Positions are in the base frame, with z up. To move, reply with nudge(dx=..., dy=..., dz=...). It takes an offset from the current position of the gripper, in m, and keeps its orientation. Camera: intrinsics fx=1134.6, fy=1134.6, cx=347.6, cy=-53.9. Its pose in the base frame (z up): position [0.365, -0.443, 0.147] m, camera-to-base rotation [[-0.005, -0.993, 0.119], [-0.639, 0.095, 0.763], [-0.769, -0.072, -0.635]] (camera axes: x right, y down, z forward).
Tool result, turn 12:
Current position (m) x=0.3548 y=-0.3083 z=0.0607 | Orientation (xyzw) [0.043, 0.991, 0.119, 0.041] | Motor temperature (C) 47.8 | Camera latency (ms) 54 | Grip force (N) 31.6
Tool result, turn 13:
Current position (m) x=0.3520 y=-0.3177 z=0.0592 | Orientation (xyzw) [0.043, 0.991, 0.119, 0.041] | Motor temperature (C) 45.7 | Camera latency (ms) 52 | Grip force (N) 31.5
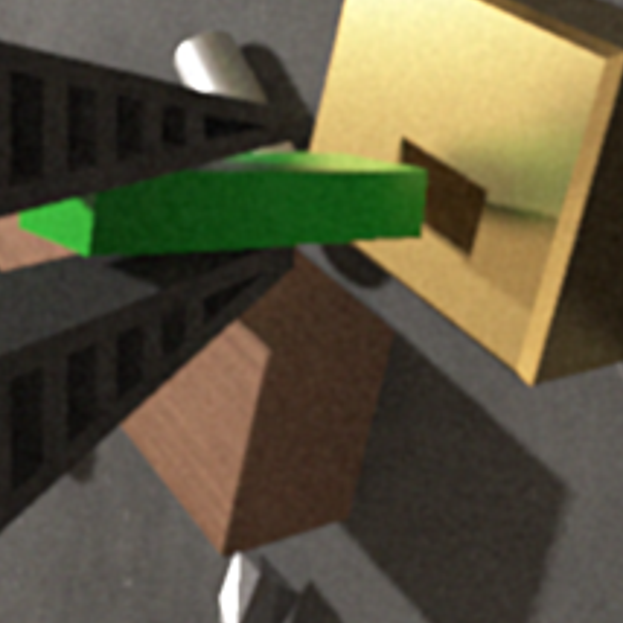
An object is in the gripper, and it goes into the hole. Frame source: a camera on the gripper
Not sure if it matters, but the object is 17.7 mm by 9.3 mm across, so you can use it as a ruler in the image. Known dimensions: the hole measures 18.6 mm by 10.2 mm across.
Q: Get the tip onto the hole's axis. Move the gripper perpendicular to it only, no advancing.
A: nudge(dx=-0.0009, dy=-0.0006, dz=0.0000)

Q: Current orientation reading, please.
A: [0.043, 0.991, 0.119, 0.041]

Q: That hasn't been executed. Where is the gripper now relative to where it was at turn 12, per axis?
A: x=-0.0028 y=-0.0094 z=-0.0015

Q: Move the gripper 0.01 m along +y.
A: nudge(dx=0.0000, dy=0.0100, dz=0.0000)
